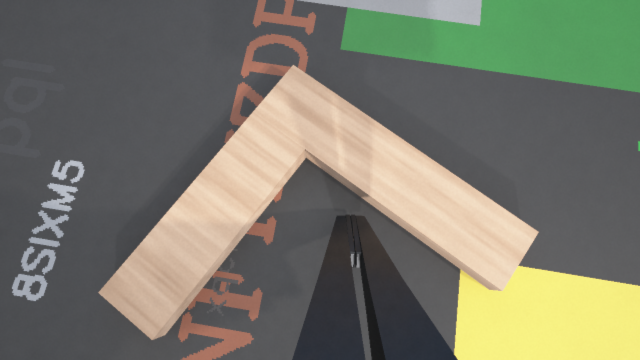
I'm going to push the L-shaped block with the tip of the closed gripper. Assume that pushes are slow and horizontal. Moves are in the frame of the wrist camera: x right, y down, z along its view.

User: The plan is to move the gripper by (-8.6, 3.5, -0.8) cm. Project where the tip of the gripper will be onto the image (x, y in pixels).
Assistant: (95, 328)

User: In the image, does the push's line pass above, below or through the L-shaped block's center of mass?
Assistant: Below it

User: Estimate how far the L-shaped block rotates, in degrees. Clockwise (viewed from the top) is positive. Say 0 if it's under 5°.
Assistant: 10

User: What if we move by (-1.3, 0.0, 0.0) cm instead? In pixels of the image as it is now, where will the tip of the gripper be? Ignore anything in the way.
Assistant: (314, 221)

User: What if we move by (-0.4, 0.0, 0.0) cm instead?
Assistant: (339, 221)
